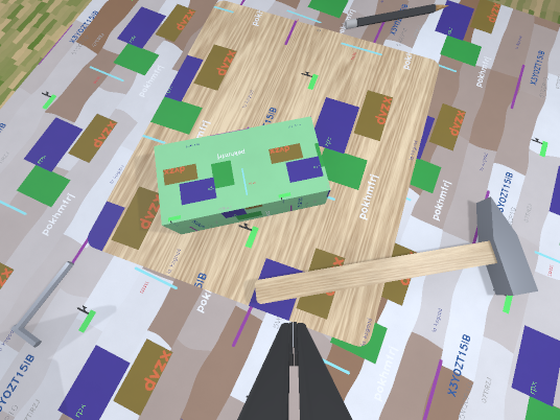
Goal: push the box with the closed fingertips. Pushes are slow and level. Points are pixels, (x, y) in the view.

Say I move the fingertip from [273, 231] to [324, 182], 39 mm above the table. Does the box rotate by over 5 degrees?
Yes.
